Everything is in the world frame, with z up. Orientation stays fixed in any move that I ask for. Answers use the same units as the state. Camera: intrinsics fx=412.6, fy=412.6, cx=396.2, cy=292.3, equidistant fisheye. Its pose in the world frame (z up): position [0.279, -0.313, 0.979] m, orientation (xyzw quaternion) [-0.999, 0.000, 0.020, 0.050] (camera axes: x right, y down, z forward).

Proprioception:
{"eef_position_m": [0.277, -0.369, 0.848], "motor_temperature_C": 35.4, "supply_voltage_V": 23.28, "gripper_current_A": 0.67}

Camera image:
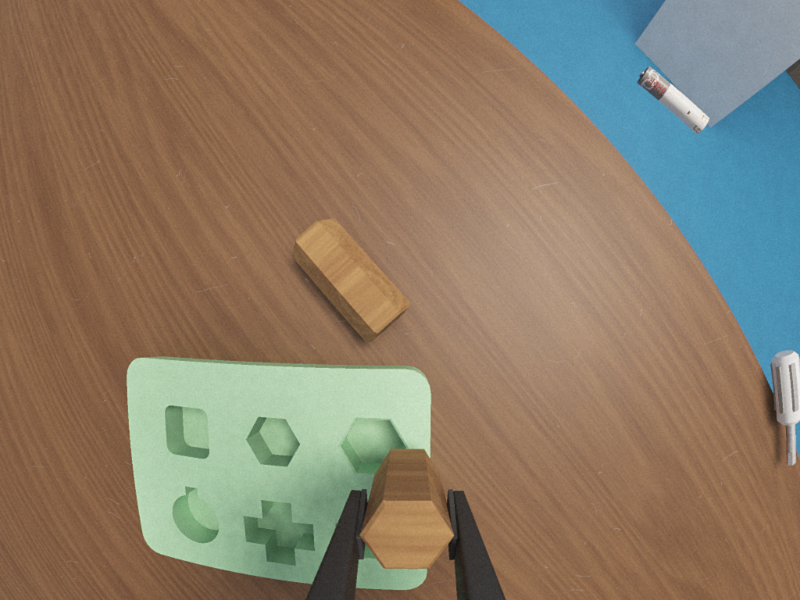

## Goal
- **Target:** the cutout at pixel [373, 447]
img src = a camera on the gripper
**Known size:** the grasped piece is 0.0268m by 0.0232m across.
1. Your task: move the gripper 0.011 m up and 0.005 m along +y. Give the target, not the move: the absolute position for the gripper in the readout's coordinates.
[0.277, -0.364, 0.859]
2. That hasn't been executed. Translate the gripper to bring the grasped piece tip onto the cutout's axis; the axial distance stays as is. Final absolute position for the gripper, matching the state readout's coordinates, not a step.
[0.262, -0.361, 0.848]
